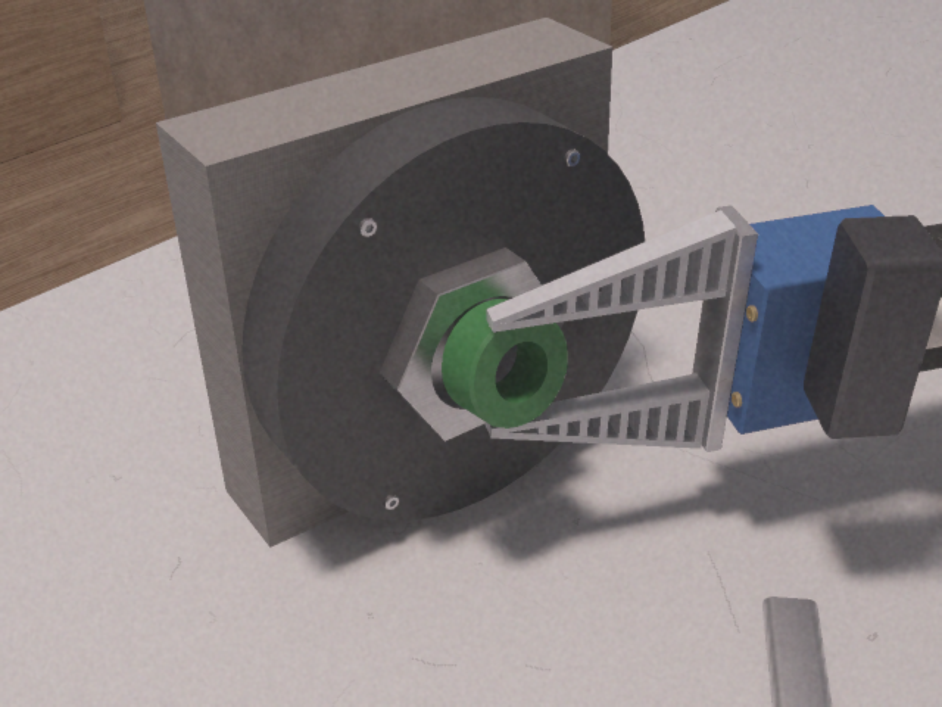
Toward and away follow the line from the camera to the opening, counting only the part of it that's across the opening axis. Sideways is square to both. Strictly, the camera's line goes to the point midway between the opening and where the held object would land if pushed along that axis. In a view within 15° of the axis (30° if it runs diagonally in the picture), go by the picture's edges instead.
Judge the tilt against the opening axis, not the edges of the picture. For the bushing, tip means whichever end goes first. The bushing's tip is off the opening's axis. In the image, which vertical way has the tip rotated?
Down
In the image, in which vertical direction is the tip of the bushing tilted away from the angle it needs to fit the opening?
Down
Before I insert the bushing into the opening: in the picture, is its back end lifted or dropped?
Lifted
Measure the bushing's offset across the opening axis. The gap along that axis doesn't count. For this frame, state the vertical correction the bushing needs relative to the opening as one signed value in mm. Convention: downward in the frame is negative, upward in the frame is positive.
-0.8 mm
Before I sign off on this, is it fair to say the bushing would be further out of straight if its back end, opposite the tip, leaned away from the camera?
No
